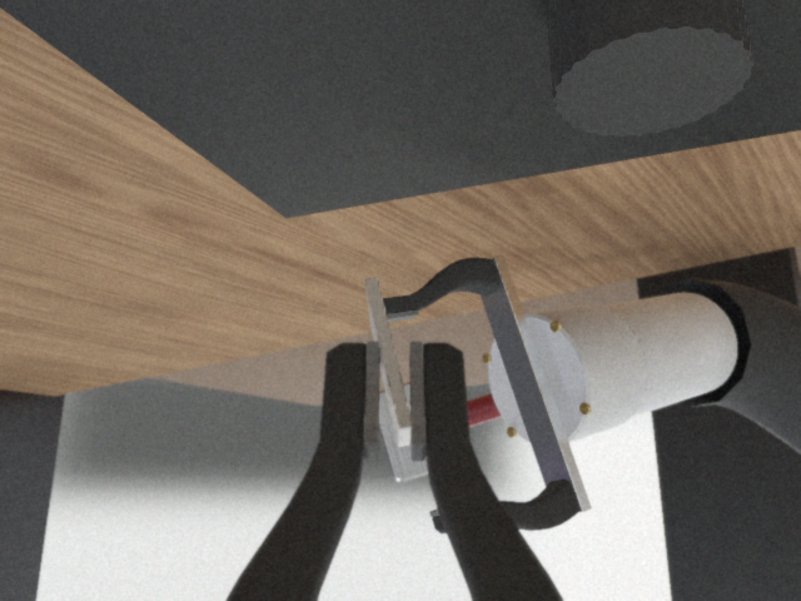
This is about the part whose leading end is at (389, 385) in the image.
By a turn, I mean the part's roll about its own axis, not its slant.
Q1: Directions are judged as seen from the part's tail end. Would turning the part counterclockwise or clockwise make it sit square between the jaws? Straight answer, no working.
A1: clockwise
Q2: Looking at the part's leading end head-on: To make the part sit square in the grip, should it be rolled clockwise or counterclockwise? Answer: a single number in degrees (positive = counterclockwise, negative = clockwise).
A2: 13
